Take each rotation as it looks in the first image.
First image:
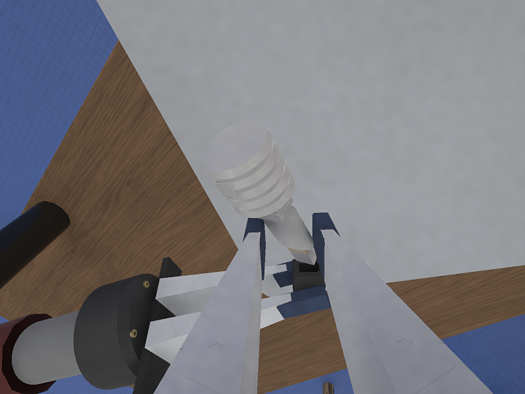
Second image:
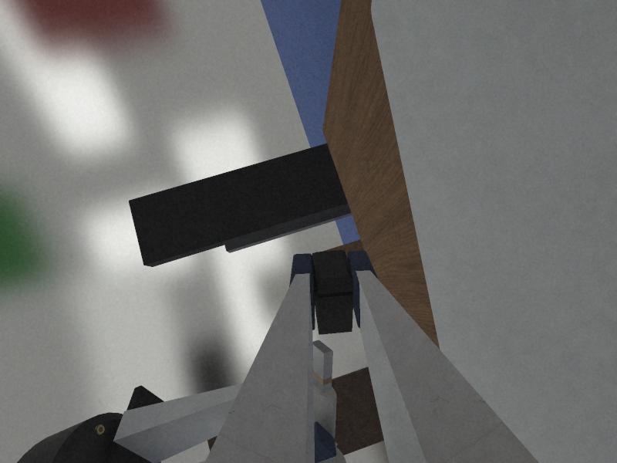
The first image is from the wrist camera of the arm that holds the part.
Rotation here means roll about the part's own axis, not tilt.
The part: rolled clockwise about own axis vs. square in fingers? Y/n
yes
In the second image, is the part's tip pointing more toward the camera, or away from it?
toward
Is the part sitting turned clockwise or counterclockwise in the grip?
clockwise
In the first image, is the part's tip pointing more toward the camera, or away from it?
away
